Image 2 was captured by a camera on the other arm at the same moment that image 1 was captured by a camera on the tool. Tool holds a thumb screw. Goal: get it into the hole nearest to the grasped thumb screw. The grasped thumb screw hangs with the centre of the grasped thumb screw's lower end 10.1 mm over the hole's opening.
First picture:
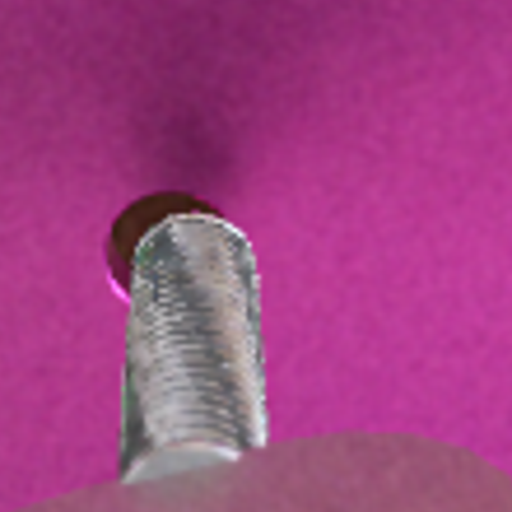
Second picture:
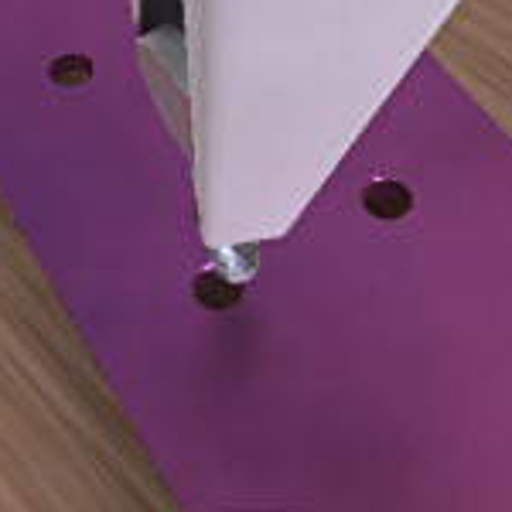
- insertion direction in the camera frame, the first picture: [0.00, -0.29, 0.96]
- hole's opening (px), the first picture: [170, 254]
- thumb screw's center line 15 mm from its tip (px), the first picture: [194, 385]
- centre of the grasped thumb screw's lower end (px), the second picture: [236, 261]
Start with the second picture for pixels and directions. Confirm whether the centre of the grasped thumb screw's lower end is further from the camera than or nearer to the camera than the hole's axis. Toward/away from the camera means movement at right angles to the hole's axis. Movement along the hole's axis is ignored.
nearer
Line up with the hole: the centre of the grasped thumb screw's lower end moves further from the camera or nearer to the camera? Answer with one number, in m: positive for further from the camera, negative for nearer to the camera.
0.0010
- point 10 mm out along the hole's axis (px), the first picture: [167, 309]
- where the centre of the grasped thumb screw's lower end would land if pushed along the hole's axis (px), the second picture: [237, 291]
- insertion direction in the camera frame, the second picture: [0.08, 0.55, 0.83]
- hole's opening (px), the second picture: [218, 286]
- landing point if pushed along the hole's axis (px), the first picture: [195, 214]
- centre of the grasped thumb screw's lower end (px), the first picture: [194, 267]
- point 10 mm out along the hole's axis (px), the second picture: [216, 257]
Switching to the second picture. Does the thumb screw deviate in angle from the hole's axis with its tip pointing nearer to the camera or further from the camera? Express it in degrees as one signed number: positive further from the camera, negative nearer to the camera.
2
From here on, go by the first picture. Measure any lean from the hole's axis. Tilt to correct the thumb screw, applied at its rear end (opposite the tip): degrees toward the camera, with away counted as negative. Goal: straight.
5°
